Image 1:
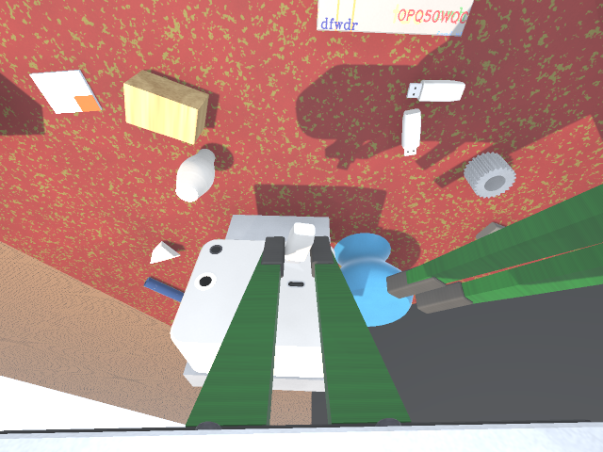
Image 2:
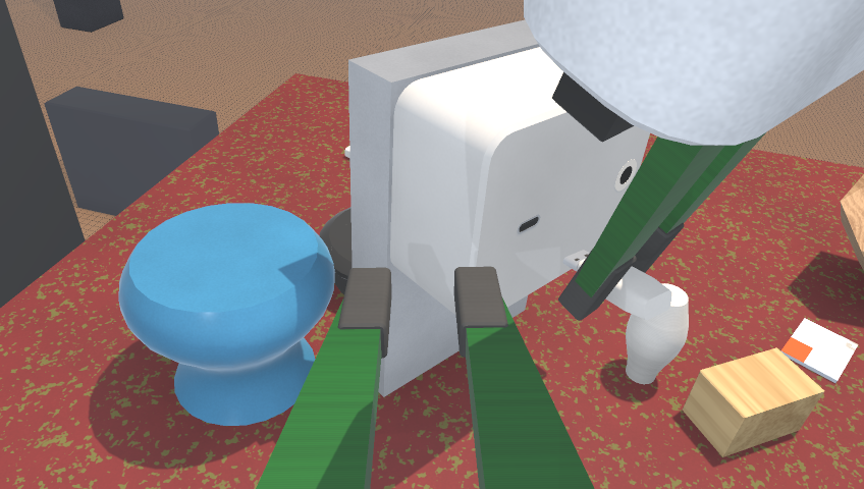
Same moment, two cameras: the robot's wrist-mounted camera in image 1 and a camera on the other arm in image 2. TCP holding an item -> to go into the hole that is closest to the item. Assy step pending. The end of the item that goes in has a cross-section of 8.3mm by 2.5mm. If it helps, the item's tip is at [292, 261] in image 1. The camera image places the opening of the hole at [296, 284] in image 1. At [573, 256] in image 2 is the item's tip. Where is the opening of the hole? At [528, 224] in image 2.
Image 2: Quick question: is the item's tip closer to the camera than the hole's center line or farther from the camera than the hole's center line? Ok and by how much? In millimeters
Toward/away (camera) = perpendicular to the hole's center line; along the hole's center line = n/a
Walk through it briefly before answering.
Image 2: tip at [573, 256], hole at [528, 224]
Image 1: tip at [292, 261], hole at [296, 284]
Let g be the gap along the axis, d the offset away from image 2's camera, and s the offset downward in image 2
s ≈ 1.1 mm
In image 2 it looks 15.7 mm out along the axis: 0.87 g + 0.49 d = 15.7
In image 1 it looks -1.7 mm across the axis (right is positive): -0.73 d + 0.68 s = -1.7
Solving: g = 16.2 mm, d = 3.4 mm
Answer: farther, 3.4 mm
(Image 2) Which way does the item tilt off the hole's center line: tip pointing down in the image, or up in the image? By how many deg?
down, 2°
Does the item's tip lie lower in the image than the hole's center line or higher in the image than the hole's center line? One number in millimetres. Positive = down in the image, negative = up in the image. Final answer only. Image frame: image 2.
1.1
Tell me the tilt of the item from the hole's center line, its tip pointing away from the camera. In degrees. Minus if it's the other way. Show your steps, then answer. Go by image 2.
If it were straight, the item would be seen about 66° from end-on
It's seen about 50° from end-on
Its tail end leans 66 - 50 = 16° closer to the camera, so its tip points farther from the camera
Answer: 16
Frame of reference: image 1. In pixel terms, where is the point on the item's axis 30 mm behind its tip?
[304, 230]
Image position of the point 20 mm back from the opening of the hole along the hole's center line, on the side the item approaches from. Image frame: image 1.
[295, 261]
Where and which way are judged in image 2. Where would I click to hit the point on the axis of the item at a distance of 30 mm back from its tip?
[655, 303]
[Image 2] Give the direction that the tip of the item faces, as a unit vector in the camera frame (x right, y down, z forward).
[-0.50, -0.37, 0.79]
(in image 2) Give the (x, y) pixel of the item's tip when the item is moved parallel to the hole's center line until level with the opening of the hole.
[531, 230]
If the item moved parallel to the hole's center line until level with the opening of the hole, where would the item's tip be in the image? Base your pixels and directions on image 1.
[292, 279]
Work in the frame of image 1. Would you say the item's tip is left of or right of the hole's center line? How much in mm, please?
left, 1.7 mm
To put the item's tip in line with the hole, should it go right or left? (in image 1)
right
